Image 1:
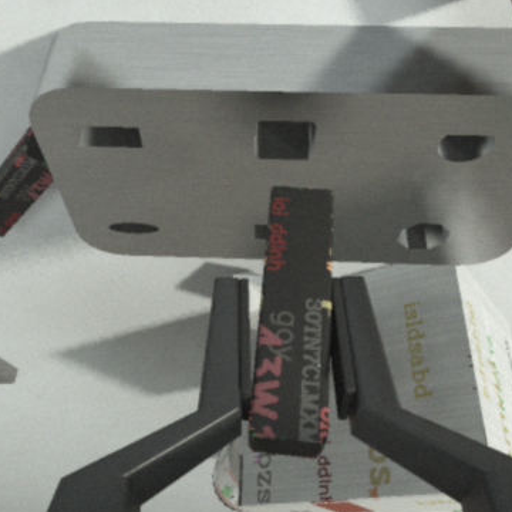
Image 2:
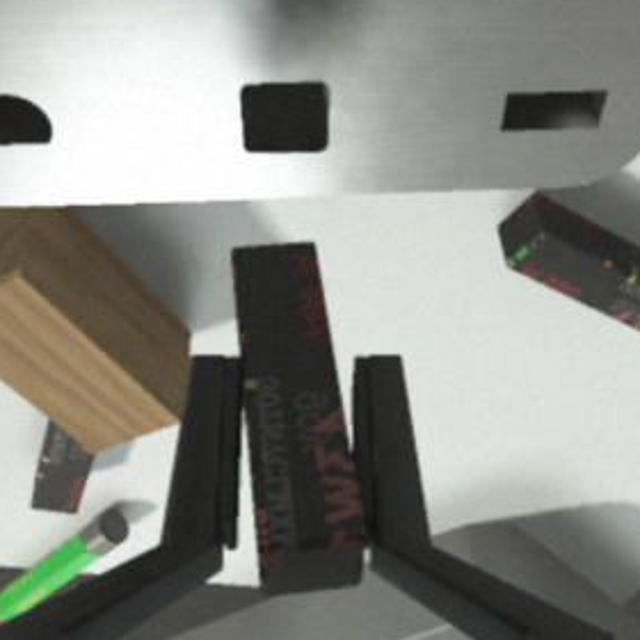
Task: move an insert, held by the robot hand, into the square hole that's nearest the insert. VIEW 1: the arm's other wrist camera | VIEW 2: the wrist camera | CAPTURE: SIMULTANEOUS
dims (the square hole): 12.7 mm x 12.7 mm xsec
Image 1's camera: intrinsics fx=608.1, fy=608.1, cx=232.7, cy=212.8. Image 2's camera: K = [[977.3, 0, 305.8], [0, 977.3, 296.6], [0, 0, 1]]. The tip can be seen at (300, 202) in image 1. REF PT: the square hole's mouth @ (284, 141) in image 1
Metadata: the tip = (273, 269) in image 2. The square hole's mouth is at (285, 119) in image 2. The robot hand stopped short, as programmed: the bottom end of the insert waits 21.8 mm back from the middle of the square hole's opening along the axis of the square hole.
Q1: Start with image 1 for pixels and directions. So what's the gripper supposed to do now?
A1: Tilt the insert's tail end 4° right, pivoting on its tip. Move the insert 3.0 mm left and 7.9 mm farther from the camera. Then slide it straight in.
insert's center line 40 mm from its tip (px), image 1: (287, 421)
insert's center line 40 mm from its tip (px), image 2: (308, 539)
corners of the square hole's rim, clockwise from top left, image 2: (238, 83), (330, 80), (328, 152), (242, 155)
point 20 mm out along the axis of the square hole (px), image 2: (290, 215)
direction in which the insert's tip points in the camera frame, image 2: [-0.11, -0.74, 0.66]
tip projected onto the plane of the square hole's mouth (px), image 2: (269, 163)
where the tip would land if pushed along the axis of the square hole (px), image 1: (298, 115)
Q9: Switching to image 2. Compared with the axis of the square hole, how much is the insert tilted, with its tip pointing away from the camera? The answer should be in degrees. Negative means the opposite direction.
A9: 0
